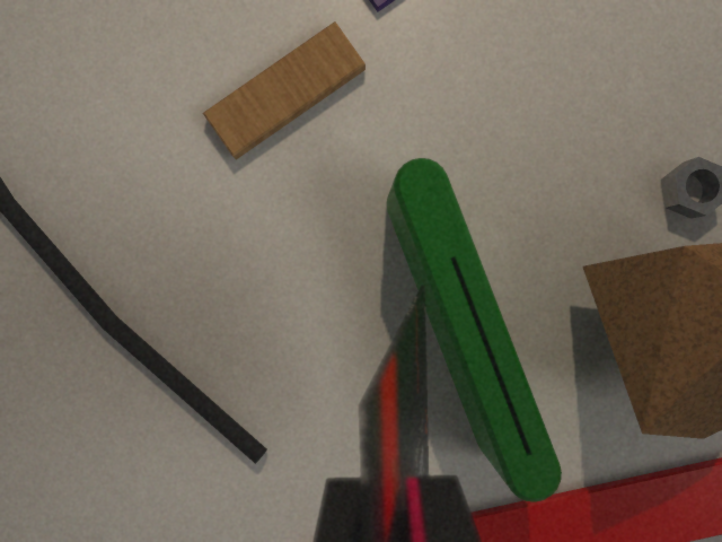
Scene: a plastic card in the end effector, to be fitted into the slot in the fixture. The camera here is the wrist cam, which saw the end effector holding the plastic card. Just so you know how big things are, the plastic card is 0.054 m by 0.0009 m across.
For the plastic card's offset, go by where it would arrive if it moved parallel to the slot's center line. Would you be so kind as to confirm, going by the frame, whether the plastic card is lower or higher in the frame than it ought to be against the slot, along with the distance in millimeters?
Lower, 9 mm
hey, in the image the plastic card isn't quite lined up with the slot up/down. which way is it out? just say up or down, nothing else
down
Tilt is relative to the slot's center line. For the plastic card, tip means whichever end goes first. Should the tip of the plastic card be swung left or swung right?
It should be swung left.
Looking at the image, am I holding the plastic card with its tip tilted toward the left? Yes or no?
No
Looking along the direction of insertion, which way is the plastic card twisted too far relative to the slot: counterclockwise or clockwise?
clockwise
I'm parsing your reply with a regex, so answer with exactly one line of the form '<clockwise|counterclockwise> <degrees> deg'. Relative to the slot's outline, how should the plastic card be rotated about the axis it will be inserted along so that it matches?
counterclockwise 20 deg
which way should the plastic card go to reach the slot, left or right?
right
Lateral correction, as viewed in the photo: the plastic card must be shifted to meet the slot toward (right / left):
Right
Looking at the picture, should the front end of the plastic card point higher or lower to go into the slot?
lower
